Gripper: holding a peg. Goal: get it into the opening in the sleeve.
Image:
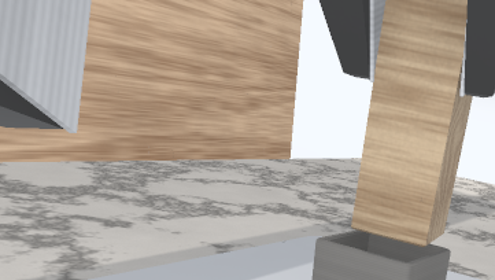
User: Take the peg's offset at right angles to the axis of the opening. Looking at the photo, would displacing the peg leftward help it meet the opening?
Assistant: Yes
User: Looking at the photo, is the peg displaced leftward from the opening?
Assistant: No
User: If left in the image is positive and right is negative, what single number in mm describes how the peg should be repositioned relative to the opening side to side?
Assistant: +2 mm
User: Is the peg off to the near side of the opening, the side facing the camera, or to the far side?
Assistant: far
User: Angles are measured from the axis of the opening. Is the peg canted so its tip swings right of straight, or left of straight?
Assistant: Left
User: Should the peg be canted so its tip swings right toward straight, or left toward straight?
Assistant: Right
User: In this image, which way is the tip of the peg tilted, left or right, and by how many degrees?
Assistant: Left, 2 degrees
